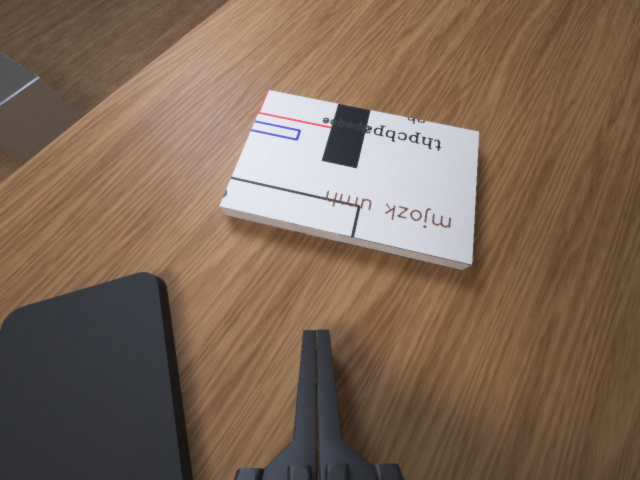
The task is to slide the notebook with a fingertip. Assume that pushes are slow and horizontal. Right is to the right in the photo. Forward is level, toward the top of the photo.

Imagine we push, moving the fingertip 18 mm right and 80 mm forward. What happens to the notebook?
It slides along with almost no turn.
